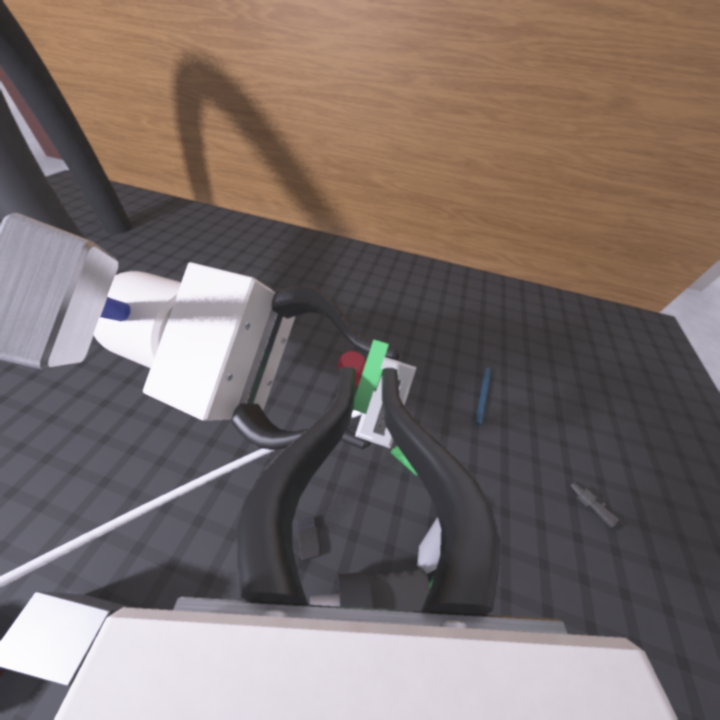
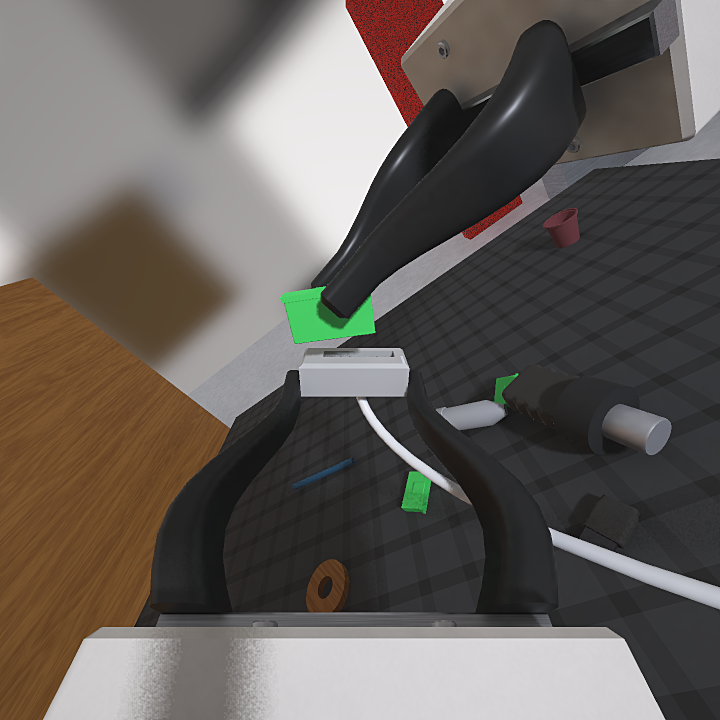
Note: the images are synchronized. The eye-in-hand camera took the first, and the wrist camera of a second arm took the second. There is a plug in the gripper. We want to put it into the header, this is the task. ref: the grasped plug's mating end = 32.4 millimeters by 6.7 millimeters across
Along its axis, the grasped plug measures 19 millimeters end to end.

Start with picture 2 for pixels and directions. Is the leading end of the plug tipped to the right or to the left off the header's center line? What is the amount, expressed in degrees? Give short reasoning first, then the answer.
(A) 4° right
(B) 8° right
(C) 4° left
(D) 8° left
Leading end at (335, 335)
10 mm back along its center line: (330, 312)
If it were straight, that would be at (334, 311)
The difference has a component of 3.6 px to the left
At about 2.58 px/mm, that's 3.6 / 2.58 = 1.4 mm
Its tail end leans asin(1.4 / 10) = 8° that way, so its leading end points to the right
Answer: B

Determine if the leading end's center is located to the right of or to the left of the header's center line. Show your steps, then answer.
Leading end at (335, 335), header at (358, 353)
Gap along the axis ≈ 14.2 mm
Pushed straight in, it lands at (335, 367)
Its miss has a component of 22.9 px to the left
Scale that way ≈ 2.25 px/mm
Offset = 22.9 / 2.25 = 10.2 mm
Answer: Left

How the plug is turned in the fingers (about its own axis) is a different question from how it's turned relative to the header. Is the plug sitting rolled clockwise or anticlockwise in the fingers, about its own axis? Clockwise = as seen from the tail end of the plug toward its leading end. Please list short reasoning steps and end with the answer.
Across its leading end, its midline runs from (295, 341) to (374, 330)
Square in the fingers, that would run from (295, 345) to (372, 326)
So it's rolled about 17° clockwise
Answer: Clockwise

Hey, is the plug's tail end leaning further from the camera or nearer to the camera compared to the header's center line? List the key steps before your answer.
Leading end at (335, 335)
10 mm back along its center line: (330, 312)
If it were straight, that would be at (334, 311)
The difference has a component of 0.2 px nearer to the camera
At about 0.73 px/mm, that's 0.2 / 0.73 = 0.3 mm
Its tail end leans asin(0.3 / 10) = 2° that way, so its leading end points further from the camera
Answer: Nearer

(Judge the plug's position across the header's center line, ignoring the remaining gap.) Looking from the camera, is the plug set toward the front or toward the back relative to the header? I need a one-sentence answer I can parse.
It is set toward the front.

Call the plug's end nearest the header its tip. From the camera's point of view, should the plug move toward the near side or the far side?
Toward the far side.
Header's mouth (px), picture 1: (387, 406)
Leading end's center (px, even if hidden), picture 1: (369, 382)
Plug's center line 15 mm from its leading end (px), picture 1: (369, 377)
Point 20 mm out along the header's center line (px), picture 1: (390, 410)
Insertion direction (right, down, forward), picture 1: [0.05, 0.05, 1.00]
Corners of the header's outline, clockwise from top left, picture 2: (324, 350), (393, 350), (394, 357), (322, 357)
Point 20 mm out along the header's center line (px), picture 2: (359, 311)
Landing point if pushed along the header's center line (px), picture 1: (369, 381)

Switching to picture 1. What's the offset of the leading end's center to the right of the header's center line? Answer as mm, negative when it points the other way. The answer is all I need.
-10.3

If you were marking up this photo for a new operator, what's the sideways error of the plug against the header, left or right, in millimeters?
Left, 10.3 mm
